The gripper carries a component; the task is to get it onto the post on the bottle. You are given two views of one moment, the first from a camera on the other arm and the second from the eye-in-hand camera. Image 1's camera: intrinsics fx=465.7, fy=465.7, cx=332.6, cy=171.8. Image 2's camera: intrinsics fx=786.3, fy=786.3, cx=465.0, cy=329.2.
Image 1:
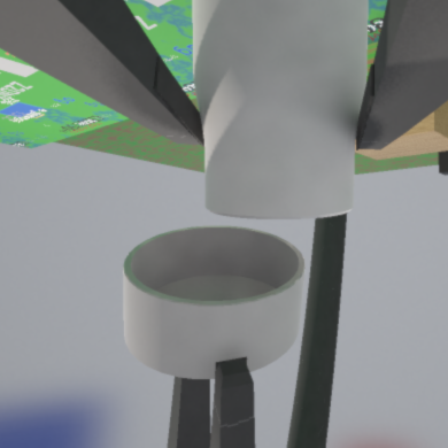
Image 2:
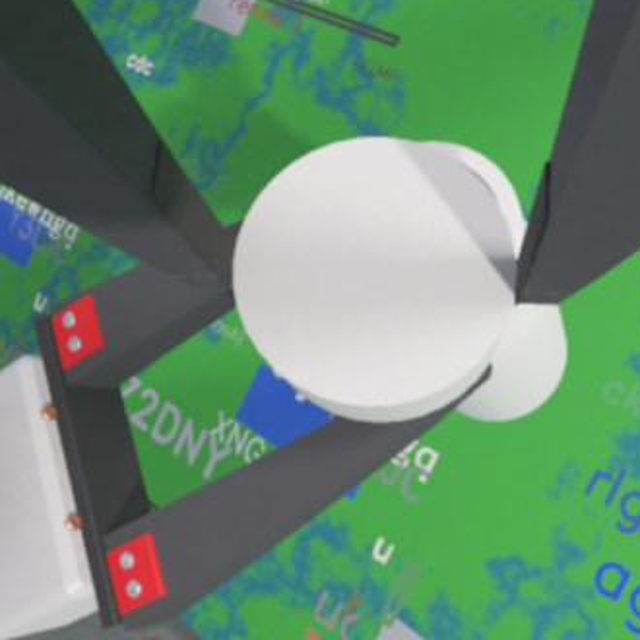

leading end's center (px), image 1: (218, 258)
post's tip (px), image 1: (280, 207)
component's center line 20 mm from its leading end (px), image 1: (215, 319)
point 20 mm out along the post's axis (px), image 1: (280, 271)
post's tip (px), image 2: (420, 231)
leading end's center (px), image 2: (383, 298)
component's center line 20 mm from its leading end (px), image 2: (376, 266)
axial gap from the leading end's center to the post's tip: 13.0 mm
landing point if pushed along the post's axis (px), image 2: (400, 316)
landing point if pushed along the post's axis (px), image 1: (218, 212)

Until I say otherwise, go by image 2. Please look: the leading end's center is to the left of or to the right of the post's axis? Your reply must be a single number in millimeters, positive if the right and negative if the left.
-4.3

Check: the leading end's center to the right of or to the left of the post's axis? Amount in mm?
left, 4.3 mm

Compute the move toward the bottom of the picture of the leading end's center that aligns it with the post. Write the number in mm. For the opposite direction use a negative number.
-19.4

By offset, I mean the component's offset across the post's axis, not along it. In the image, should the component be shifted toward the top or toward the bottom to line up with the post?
Toward the top

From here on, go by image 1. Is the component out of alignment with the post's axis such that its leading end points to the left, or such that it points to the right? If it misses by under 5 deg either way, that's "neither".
neither

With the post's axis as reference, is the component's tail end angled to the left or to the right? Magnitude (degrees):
left, 3.2 deg
